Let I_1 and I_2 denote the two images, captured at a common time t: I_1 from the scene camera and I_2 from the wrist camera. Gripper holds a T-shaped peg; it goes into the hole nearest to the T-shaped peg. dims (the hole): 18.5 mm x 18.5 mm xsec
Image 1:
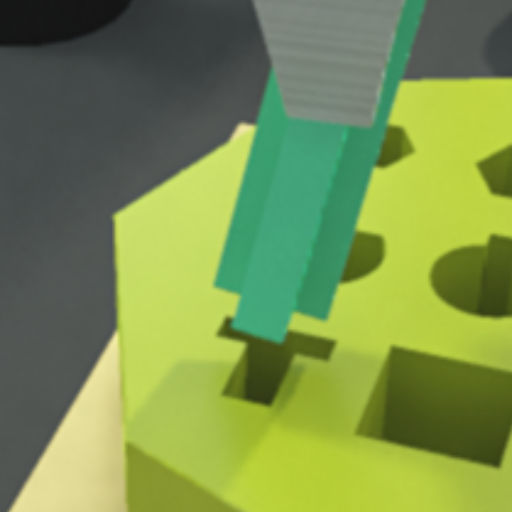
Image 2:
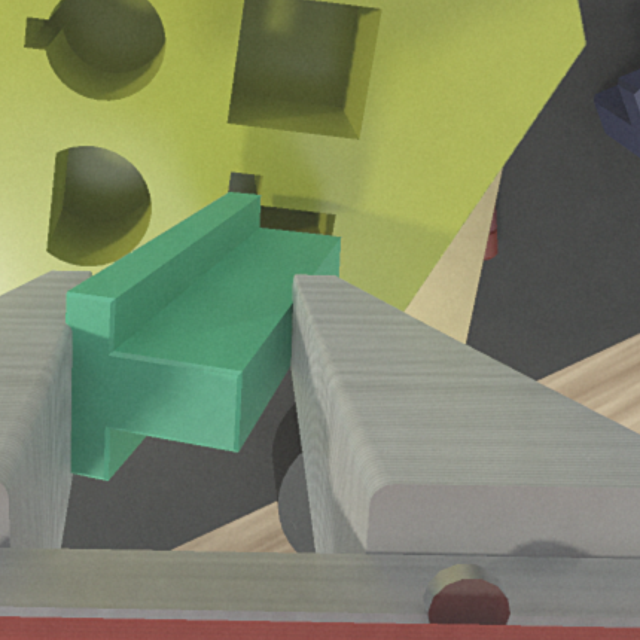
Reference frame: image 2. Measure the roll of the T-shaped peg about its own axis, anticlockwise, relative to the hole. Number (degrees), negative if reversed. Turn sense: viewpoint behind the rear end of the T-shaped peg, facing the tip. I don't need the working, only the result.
+6.2
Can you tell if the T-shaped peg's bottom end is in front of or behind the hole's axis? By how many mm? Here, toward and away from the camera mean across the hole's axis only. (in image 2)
0.1 mm behind
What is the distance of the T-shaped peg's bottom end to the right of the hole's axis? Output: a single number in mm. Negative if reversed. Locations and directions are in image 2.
0.0
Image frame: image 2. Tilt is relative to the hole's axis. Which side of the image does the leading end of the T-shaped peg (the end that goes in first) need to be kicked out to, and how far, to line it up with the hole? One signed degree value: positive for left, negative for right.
14.5°
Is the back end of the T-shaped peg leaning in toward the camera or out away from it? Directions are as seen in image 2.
toward
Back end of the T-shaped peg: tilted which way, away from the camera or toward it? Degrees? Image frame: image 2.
Toward the camera, 14.0°
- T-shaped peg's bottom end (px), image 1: [265, 314]
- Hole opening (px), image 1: [263, 363]
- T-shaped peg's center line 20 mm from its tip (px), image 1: [300, 192]
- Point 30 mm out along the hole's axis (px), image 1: [270, 203]
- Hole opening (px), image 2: [277, 230]
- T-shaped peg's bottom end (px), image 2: [282, 254]
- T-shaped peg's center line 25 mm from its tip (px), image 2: [243, 296]
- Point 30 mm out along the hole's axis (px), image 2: [295, 315]
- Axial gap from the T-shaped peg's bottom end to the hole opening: 9.7 mm
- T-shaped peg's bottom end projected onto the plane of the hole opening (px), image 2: [277, 230]
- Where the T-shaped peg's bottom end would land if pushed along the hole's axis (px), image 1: [263, 363]
